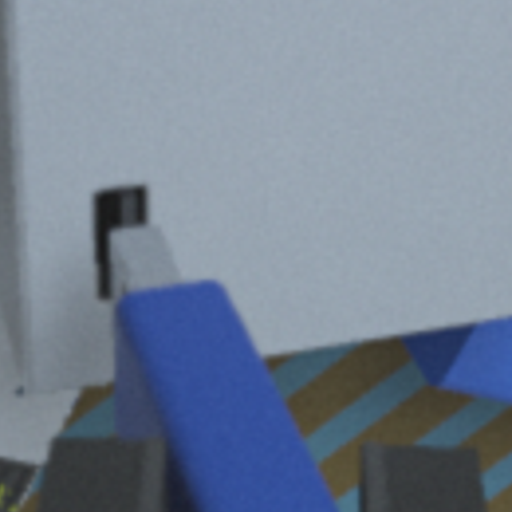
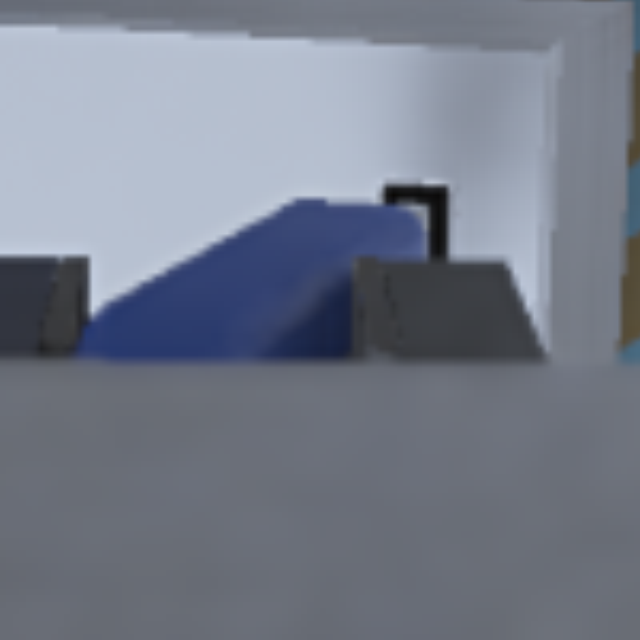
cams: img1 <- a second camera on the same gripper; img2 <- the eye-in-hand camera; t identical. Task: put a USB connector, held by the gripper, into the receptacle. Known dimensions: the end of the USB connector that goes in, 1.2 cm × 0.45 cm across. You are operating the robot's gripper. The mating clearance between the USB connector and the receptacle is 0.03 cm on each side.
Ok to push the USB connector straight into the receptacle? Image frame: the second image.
Yes. It's lined up and straight, so slide it straight in.
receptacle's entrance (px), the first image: [121, 244]
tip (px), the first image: [135, 280]
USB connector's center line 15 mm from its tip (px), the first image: [178, 380]
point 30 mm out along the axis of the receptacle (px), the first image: [206, 446]
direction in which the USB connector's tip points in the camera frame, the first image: [-0.29, -0.51, 0.81]
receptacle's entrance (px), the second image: [414, 270]
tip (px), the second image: [396, 289]
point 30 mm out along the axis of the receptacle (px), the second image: [296, 363]
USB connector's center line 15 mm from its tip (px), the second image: [336, 335]
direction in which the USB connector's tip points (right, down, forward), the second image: [0.28, -0.18, 0.94]
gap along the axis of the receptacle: 6.3 mm
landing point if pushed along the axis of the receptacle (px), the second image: [417, 272]
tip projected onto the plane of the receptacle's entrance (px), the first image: [119, 243]
